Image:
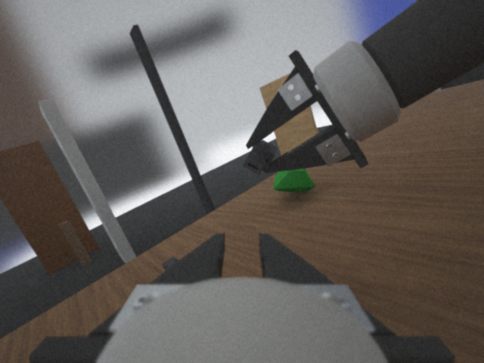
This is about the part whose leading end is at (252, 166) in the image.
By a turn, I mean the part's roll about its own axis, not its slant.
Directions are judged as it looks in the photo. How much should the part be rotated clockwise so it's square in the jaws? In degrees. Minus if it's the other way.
+28
